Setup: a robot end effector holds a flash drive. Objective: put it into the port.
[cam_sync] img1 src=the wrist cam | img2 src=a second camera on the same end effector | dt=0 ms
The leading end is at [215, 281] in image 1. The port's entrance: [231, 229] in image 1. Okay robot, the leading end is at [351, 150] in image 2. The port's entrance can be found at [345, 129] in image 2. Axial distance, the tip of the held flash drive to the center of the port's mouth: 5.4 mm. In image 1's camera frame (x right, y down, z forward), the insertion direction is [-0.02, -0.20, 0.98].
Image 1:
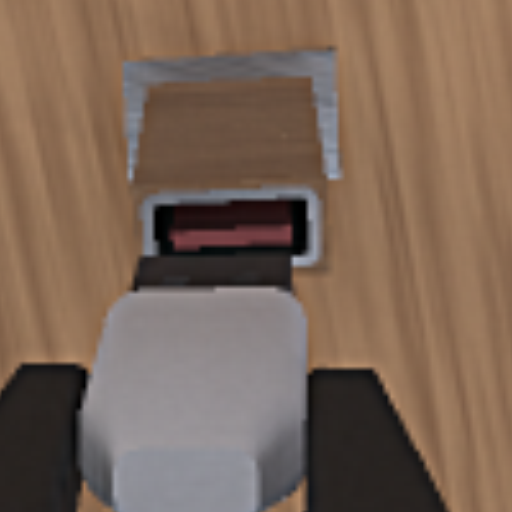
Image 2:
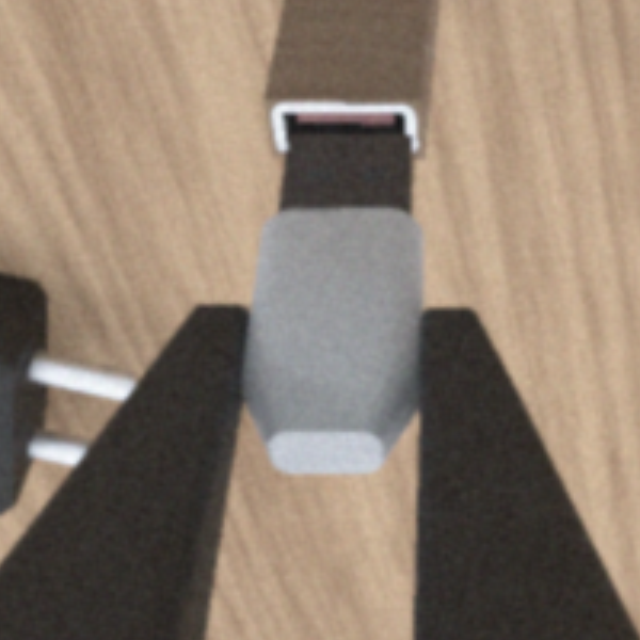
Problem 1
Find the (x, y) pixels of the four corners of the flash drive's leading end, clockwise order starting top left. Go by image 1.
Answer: [137, 256], [292, 252], [293, 306], [140, 310]
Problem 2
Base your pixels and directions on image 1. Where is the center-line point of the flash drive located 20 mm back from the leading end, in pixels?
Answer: [200, 386]
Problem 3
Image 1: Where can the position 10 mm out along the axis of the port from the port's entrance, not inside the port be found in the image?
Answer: [231, 271]
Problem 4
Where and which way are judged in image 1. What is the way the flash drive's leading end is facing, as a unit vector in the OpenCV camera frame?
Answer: [0.02, -0.22, 0.98]
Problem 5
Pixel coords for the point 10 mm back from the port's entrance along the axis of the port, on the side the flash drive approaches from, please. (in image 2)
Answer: [334, 201]
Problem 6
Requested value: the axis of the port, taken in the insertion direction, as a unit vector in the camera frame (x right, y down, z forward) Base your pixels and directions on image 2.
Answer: [0.08, -0.63, 0.78]
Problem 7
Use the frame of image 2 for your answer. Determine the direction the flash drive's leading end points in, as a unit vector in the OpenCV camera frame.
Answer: [0.03, -0.61, 0.79]
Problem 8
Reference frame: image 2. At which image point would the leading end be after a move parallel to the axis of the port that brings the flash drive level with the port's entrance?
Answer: [356, 111]
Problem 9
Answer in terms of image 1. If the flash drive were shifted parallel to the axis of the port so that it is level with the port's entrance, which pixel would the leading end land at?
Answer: [216, 258]
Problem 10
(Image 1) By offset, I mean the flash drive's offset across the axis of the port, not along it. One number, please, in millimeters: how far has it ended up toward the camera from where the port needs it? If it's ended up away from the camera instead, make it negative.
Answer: -2 mm
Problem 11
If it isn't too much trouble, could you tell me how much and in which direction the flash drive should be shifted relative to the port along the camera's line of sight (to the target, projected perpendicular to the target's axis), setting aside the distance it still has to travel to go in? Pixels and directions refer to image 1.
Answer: 2 mm toward the camera
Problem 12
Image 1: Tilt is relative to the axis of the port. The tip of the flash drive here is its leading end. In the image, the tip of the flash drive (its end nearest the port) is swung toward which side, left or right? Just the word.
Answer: right
